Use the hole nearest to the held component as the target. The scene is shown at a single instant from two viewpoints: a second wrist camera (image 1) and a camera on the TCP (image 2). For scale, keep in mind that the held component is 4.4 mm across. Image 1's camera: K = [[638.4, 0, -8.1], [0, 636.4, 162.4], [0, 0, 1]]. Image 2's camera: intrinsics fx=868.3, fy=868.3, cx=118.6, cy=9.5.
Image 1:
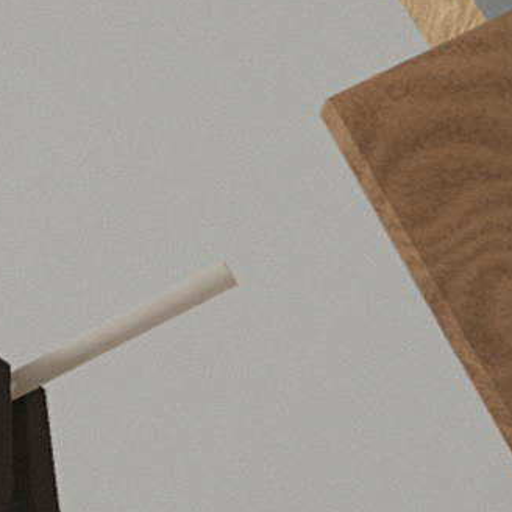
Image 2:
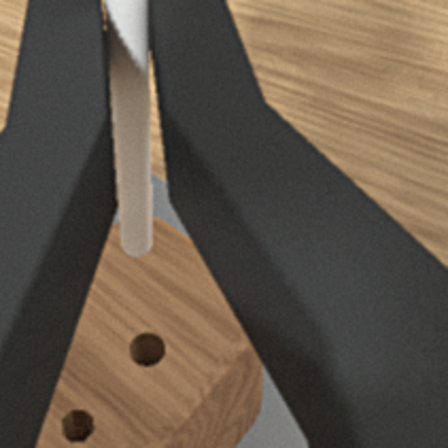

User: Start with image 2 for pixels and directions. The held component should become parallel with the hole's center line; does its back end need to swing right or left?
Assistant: left

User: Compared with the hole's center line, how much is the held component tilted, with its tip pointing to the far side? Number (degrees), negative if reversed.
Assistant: 9

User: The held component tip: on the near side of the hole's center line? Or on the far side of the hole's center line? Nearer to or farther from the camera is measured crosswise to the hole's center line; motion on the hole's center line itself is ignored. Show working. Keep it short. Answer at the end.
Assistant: Image 2: tip at [136, 242], hole at [147, 349]
Image 1: tip at [230, 272], hole at [389, 236]
Let g be the gap along the axis, d the offset away from image 2's camera, and s the offset to the right in image 2
s ≈ 0.2 mm
In image 2 it looks 14.1 mm out along the axis: 0.48 g + 0.87 d = 14.1
In image 1 it looks 22.2 mm out along the axis: 1.0 g + 0.01 d - 0.01 s = 22.2
Solving: g = 22.2 mm, d = 4.0 mm
So: far side
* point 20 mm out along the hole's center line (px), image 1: [250, 288]
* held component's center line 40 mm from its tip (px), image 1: [22, 380]
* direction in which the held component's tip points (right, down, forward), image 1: [0.80, -0.52, -0.29]
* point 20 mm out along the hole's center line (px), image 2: [138, 274]
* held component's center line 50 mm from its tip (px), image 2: [126, 7]
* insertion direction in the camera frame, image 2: [0.08, 0.77, 0.64]
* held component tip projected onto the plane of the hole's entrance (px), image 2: [145, 326]
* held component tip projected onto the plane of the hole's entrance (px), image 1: [377, 215]

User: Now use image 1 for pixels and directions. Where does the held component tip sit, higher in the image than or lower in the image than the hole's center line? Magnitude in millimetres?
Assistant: higher, 3.2 mm

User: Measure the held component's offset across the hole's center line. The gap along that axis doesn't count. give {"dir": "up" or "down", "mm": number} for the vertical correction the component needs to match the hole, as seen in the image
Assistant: {"dir": "down", "mm": 3.2}
